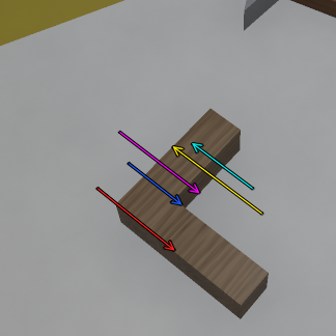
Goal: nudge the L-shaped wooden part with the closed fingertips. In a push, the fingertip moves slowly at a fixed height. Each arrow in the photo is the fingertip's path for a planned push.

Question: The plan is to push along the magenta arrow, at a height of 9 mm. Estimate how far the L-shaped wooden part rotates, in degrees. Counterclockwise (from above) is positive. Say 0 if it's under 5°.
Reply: -17
